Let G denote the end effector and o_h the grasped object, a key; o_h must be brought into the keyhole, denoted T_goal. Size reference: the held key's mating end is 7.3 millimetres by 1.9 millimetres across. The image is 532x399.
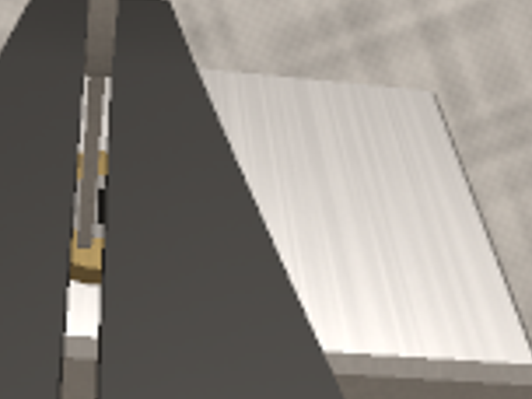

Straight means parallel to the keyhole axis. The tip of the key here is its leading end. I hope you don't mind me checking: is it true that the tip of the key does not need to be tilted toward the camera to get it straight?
No

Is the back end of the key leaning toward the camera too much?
Yes

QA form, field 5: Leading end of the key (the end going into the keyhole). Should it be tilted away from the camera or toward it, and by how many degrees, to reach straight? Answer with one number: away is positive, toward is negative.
-2°

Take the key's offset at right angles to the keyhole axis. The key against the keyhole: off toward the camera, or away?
toward the camera

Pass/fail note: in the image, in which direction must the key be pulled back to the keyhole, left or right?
Right

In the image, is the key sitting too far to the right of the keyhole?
No

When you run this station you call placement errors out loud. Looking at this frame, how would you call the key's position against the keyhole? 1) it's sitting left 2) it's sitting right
1

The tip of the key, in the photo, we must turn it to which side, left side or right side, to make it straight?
left
